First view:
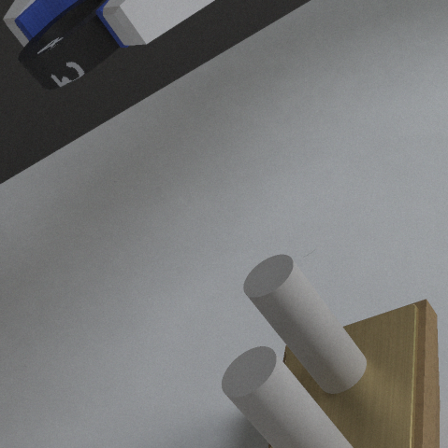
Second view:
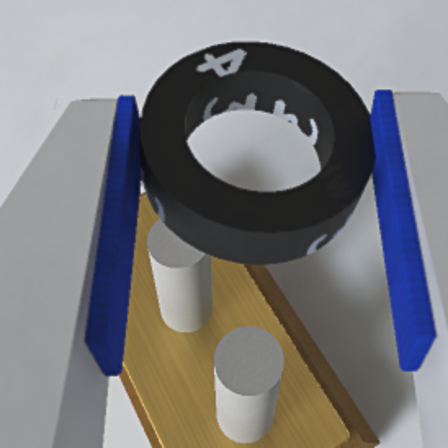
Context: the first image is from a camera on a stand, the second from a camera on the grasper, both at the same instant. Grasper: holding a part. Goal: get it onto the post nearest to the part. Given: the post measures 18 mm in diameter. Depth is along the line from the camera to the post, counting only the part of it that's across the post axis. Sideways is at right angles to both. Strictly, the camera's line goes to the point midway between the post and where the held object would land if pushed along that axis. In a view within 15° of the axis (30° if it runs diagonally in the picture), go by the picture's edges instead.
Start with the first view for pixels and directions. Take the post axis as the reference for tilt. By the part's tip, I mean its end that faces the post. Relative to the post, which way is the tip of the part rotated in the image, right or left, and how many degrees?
Right, 2 degrees
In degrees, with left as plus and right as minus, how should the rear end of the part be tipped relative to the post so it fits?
-2°
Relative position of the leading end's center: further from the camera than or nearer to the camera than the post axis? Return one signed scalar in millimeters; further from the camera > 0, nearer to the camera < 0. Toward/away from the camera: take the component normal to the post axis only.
-1.5
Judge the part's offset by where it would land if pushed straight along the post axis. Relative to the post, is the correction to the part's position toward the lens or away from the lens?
Away from the lens
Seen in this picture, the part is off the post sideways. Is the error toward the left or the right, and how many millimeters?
Toward the right, 0.6 mm
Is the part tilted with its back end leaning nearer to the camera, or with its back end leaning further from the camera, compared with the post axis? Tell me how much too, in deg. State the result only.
5° further
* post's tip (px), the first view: [268, 275]
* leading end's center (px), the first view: [96, 48]
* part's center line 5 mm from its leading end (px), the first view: [83, 33]
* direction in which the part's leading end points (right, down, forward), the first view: [0.52, 0.71, 0.49]
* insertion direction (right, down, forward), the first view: [0.45, 0.70, 0.56]
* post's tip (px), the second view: [248, 360]
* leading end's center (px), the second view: [251, 164]
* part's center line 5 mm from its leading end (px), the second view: [255, 146]
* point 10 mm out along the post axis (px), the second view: [249, 346]
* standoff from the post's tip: 89.0 mm
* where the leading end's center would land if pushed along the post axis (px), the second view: [242, 359]
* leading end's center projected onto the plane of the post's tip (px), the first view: [271, 276]
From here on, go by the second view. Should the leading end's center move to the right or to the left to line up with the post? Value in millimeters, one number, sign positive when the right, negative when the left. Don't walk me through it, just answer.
+1.6
